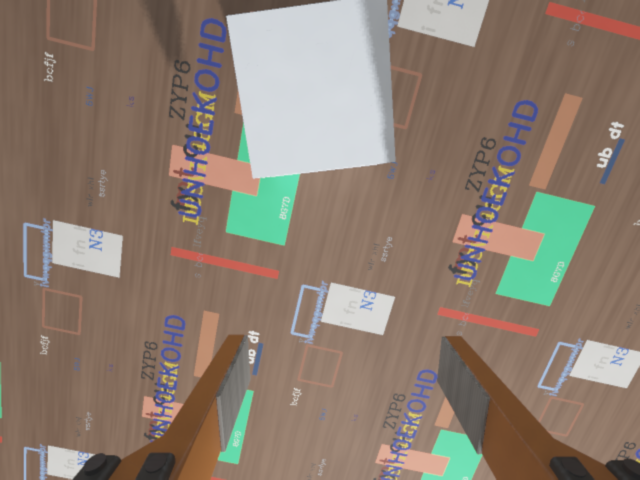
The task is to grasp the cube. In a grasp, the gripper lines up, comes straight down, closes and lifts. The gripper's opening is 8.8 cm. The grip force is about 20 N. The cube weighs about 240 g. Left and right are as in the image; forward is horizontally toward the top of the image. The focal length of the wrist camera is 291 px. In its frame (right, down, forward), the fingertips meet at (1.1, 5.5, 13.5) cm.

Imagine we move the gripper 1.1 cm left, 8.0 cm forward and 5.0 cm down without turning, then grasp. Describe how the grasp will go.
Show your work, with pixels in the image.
Open fingertips: (244, 180) and (398, 180)
Their height above the table: 3.0 cm
Way in: clear.
The fingers overlap it by 3.4 cm from their tips.
Width at the pads: 6.4 cm
Once gripped, the pads press on it head-on.
Weight: about 240 g
Center of mass: (316, 108), 3.1 cm horizontally from the middle of where it's gripped
The pads can hold that.
Answer: It's held firmly, and lifts cleanly.

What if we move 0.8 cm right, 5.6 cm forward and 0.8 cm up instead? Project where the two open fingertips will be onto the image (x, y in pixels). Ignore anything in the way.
(257, 245) and (480, 246)

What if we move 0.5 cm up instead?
(246, 364) and (443, 365)

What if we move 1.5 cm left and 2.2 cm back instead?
(221, 396) and (404, 398)

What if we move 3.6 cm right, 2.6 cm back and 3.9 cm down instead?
(325, 356) and (469, 357)
